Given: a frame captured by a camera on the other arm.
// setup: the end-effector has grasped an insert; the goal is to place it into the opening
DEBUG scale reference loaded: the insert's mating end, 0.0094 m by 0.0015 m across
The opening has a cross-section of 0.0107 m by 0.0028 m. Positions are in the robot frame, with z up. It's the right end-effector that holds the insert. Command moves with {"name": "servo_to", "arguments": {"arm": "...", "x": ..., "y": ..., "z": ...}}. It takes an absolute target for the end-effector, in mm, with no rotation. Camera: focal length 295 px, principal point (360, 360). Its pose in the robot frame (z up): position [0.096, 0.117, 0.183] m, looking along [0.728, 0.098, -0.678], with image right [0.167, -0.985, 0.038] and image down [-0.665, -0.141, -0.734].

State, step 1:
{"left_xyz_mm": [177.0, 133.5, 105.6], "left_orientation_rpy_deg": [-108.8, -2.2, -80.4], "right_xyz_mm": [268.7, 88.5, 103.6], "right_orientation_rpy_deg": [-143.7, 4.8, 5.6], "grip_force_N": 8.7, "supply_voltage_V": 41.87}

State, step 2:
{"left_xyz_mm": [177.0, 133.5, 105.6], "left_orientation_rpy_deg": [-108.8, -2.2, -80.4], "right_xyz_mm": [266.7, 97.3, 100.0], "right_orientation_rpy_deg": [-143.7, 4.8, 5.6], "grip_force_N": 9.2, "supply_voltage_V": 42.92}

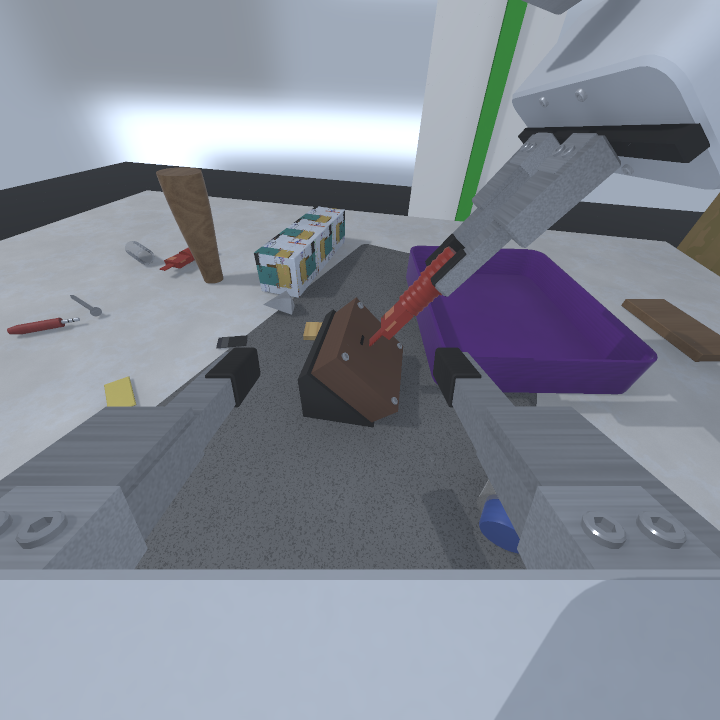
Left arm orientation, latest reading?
[-108.8, -2.2, -80.4]
